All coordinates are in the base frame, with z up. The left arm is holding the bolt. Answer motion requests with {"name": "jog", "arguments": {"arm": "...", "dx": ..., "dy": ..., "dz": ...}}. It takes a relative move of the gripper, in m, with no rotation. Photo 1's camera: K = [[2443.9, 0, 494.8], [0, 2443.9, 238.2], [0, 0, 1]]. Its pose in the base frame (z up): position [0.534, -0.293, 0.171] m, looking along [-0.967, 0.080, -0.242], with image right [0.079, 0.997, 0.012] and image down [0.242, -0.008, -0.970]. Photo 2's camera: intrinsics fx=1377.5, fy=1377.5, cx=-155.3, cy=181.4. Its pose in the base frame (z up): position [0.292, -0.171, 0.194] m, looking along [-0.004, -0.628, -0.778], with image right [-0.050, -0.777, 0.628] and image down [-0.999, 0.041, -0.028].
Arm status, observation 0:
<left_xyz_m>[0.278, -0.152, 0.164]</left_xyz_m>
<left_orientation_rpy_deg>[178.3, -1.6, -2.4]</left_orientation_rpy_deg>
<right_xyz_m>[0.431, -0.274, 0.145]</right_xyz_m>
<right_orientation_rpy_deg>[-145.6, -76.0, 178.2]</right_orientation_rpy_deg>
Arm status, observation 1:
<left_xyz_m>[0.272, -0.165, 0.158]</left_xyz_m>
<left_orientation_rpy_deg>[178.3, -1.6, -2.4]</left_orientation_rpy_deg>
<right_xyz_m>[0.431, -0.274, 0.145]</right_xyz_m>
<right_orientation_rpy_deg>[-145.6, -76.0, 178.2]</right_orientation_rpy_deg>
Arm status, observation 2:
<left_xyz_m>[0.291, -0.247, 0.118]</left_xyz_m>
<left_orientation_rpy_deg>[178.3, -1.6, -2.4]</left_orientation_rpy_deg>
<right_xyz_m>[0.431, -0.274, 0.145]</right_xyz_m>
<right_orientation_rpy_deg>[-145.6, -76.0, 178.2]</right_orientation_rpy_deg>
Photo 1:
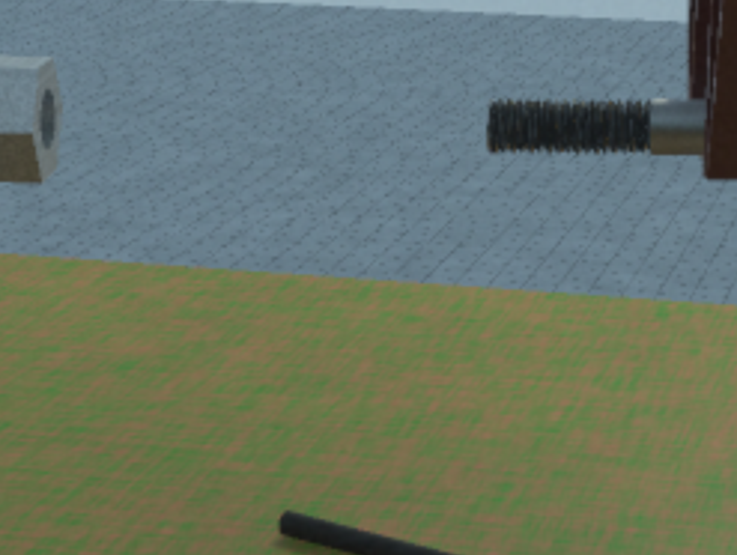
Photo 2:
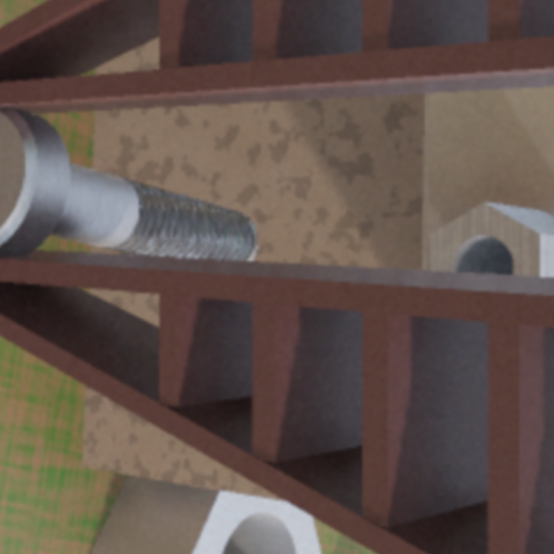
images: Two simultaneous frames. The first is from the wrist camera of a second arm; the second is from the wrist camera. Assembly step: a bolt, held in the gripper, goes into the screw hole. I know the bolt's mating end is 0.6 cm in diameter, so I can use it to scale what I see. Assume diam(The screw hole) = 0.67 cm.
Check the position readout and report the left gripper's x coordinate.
0.291 m
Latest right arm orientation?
[-145.6, -76.0, 178.2]
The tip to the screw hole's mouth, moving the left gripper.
{"name": "jog", "arguments": {"arm": "left", "dx": -0.006, "dy": -0.046, "dz": 0.000}}
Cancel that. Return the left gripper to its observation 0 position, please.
{"name": "jog", "arguments": {"arm": "left", "dx": -0.013, "dy": 0.095, "dz": 0.046}}
